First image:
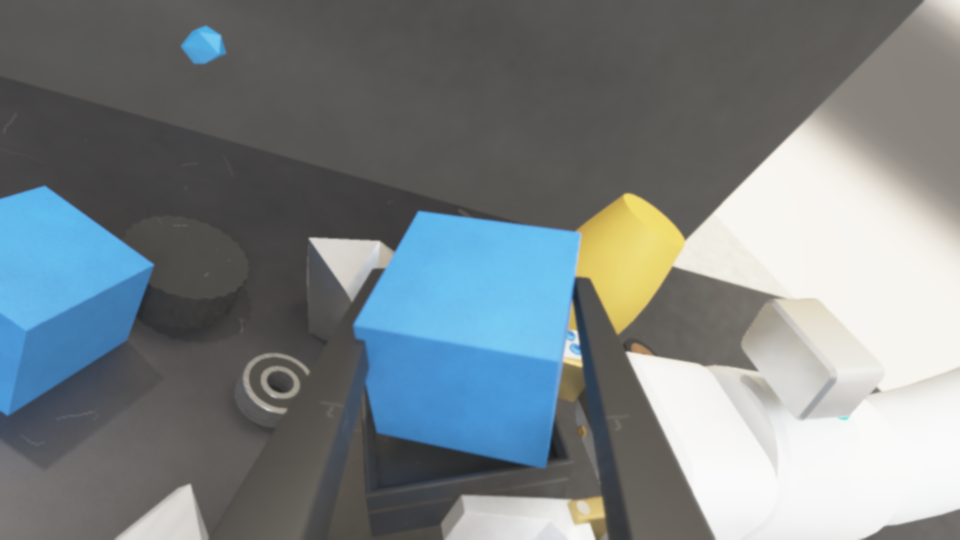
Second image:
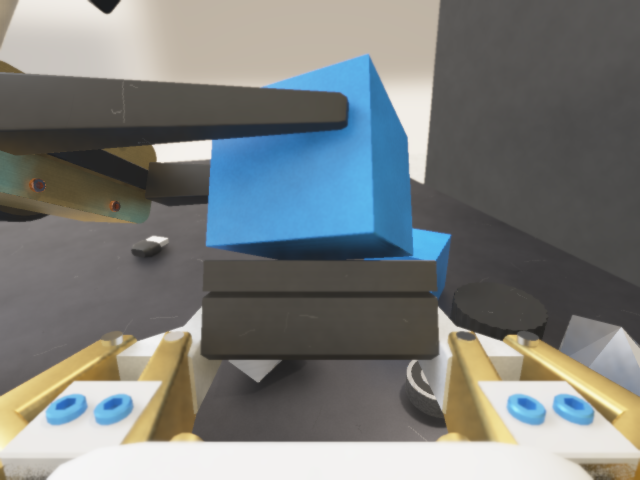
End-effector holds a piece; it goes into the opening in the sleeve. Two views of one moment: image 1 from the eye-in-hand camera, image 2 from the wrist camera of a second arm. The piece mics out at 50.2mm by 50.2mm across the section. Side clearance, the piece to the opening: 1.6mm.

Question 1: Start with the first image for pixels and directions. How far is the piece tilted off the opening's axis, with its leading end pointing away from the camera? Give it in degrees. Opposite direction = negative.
1

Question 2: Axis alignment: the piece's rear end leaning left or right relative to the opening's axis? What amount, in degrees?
Left, 3 degrees

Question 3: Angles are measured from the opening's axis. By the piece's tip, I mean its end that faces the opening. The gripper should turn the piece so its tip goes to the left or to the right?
So the tip goes to the left.

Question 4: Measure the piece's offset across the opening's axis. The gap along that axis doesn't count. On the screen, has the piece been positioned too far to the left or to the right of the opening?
It has been positioned too far to the right.

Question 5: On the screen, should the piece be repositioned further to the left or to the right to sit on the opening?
It should be repositioned further to the left.

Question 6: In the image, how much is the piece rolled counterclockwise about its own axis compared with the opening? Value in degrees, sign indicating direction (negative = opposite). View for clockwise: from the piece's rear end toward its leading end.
-25

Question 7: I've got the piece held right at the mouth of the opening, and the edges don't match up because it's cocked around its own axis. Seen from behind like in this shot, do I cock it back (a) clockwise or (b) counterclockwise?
b

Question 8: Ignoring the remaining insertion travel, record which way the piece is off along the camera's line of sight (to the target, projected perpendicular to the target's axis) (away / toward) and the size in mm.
Away, 2.0 mm

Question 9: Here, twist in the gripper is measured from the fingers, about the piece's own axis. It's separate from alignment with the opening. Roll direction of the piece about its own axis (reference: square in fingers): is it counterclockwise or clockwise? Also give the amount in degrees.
Clockwise, 12 degrees
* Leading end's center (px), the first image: [479, 382]
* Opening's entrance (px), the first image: [455, 393]
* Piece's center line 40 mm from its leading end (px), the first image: [477, 290]
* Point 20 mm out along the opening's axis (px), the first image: [456, 351]
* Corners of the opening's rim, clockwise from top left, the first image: [367, 343], [515, 326], [559, 453], [377, 483]
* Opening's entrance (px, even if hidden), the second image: [319, 264]
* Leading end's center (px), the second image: [320, 252]
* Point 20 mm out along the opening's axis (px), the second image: [319, 207]
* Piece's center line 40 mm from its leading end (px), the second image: [320, 136]
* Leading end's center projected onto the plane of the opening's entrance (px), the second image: [320, 263]
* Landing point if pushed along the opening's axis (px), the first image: [478, 389]
